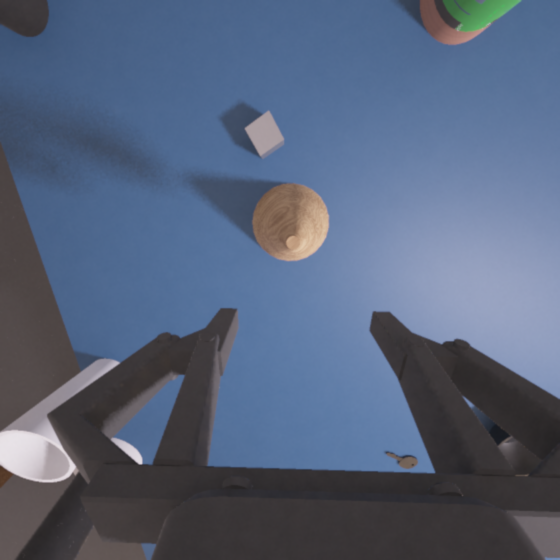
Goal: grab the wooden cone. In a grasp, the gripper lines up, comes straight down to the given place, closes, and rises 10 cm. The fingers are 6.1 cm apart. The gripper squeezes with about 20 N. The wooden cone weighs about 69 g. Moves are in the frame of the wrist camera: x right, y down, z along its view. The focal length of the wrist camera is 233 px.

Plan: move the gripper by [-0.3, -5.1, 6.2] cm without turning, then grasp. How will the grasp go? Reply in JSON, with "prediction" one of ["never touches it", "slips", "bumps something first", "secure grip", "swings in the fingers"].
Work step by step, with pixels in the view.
Open fingertips: [249, 233] and [333, 235]
Their height above the table: 5.1 cm
Way in: clear.
The fingers overlap it by 2.7 cm from their tips.
Width at the pads: 2.9 cm
Once gripped, the pads press on it about 20° from head-on.
Weight: about 69 g
Center of mass: [291, 228], 0.0 cm horizontally from the middle of where it's gripped
The pads can hold that.
Answer: {"prediction": "secure grip"}

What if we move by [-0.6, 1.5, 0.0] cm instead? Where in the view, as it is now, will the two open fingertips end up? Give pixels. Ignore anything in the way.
[224, 349] and [356, 353]

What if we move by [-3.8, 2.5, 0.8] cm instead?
[164, 366] and [287, 369]

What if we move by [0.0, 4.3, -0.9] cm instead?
[234, 422] and [378, 426]

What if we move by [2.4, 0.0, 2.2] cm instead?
[287, 311] and [397, 314]
